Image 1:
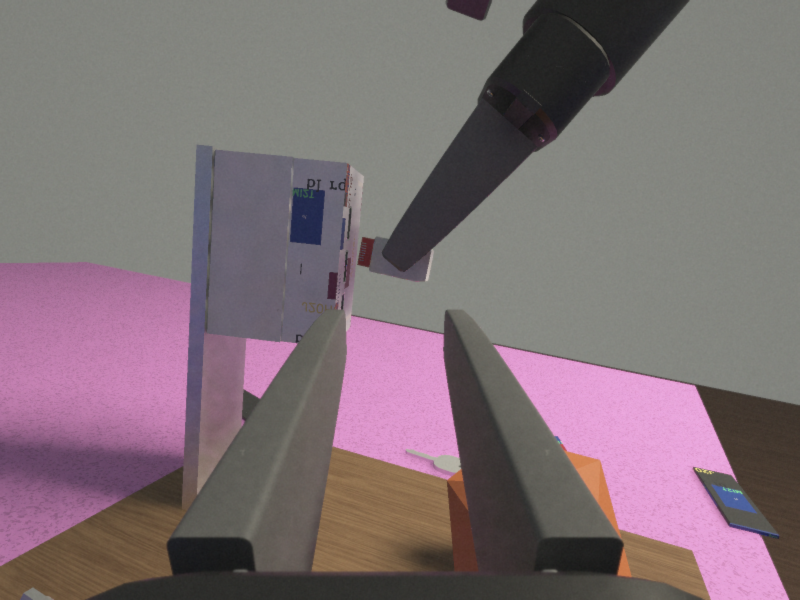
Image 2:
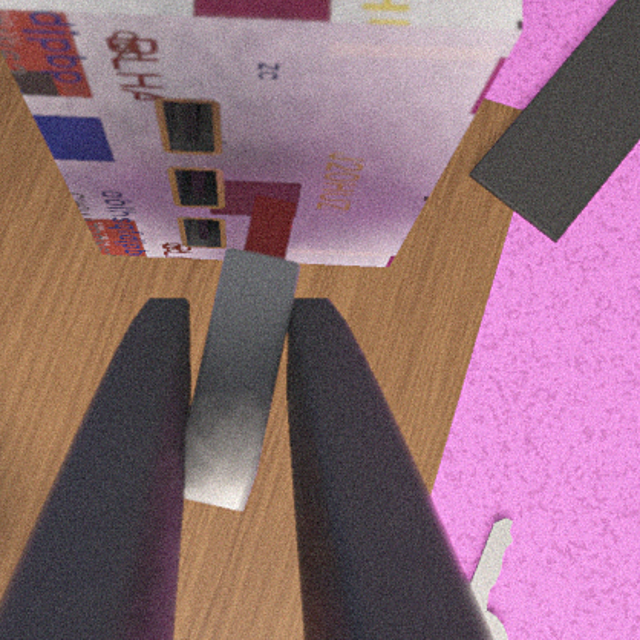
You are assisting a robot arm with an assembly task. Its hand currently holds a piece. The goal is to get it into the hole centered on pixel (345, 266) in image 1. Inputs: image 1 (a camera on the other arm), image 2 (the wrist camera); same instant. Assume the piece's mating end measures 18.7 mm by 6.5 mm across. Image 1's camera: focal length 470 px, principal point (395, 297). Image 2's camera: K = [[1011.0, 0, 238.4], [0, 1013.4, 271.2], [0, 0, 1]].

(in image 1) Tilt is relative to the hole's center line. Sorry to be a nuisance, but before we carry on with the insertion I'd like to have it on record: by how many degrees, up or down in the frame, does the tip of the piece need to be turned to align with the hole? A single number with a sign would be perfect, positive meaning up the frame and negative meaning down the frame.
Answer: -6°
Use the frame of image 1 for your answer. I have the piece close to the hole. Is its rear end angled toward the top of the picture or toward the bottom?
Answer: Bottom
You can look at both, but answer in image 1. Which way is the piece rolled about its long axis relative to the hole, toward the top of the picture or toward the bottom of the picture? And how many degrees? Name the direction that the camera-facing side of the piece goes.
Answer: 0°
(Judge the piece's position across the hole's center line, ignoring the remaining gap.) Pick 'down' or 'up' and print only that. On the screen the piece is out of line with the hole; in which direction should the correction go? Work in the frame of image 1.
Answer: down
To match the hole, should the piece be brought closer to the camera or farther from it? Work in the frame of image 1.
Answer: Closer
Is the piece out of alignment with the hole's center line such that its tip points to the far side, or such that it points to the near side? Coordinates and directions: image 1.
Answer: Far side
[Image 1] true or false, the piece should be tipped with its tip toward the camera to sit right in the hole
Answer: true
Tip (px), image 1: (361, 251)
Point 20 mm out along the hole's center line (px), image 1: (376, 270)
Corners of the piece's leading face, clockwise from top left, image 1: (362, 236), (365, 237), (360, 264), (356, 264)
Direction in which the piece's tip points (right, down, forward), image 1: [-0.95, -0.22, 0.22]
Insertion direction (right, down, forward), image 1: [-0.99, -0.11, 0.07]
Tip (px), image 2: (275, 211)
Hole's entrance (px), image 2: (197, 188)
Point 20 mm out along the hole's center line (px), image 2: (190, 299)
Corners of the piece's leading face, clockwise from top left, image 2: (255, 193), (297, 202), (292, 227), (255, 219)
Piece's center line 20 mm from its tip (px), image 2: (249, 330)
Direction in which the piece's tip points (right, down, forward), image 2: [0.21, -0.96, 0.15]
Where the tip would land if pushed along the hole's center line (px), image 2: (276, 171)
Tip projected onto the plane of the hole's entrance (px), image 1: (350, 249)
